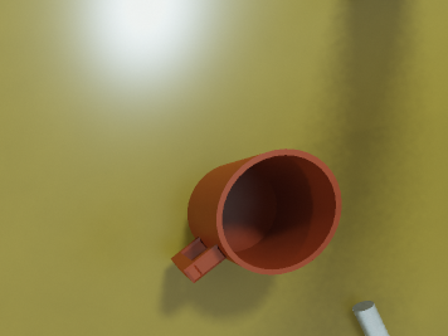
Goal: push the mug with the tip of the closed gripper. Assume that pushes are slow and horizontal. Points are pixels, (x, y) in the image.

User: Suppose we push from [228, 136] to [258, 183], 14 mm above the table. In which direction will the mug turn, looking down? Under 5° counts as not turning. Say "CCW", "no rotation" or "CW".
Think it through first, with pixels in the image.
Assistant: In the image, it goes mostly down.
The center of mass is at [242, 217]. Projected to the push's height, it's at [232, 216].
The push's line passes right of the center of mass.
Pushing down, right of the center of mass, turns it clockwise.
Answer: CW
